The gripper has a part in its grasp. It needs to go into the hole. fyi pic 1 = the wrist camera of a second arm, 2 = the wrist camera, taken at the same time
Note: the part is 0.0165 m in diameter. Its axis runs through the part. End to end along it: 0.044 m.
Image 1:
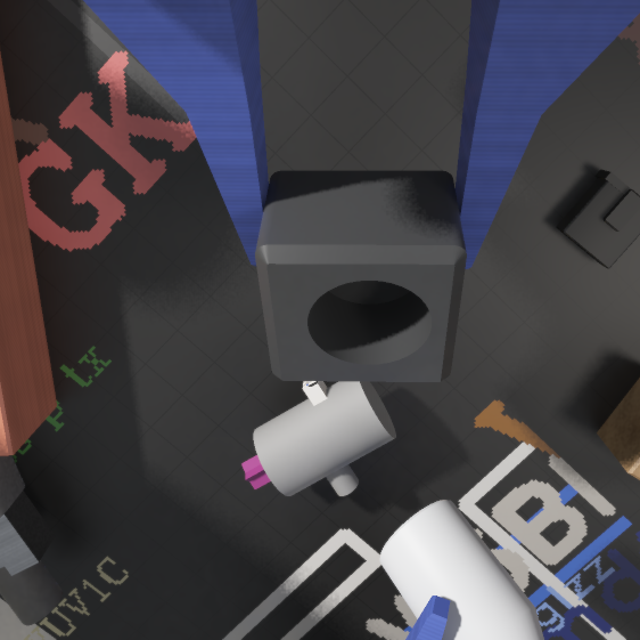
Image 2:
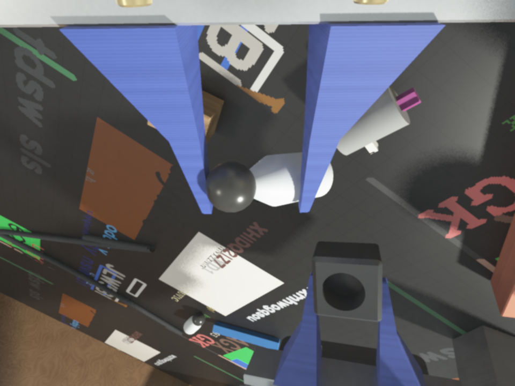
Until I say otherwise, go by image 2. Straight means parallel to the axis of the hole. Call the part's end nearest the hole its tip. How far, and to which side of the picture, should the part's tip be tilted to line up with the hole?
34.5° to the left

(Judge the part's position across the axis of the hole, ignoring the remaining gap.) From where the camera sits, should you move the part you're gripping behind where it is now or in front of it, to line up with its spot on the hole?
Behind

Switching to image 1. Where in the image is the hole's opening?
[369, 325]

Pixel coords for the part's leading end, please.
[415, 530]

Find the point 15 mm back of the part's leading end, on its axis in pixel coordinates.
[471, 608]

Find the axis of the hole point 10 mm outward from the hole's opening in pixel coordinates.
[369, 386]

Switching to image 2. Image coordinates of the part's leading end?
[315, 174]

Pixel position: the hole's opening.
[343, 292]

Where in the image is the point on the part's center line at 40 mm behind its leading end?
[219, 188]

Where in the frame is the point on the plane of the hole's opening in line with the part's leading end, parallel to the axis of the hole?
[317, 172]

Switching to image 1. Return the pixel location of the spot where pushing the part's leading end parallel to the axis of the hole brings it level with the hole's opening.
[414, 505]
